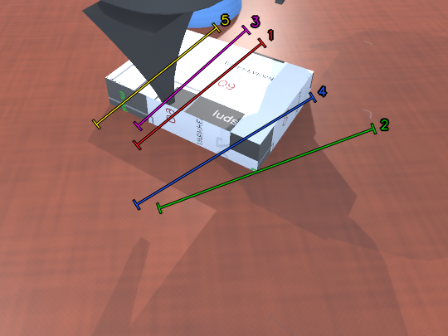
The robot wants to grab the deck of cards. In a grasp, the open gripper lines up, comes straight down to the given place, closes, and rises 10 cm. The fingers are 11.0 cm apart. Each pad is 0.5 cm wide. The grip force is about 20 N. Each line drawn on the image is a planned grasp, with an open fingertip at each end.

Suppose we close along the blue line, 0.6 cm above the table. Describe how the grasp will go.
It slips out as the fingers close.
